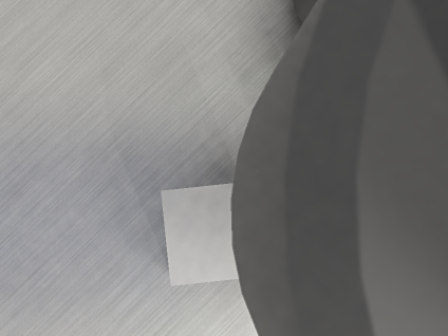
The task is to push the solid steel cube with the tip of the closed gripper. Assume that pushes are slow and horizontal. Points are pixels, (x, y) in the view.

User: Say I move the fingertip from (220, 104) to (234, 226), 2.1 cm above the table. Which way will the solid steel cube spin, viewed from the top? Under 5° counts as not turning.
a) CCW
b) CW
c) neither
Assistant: b
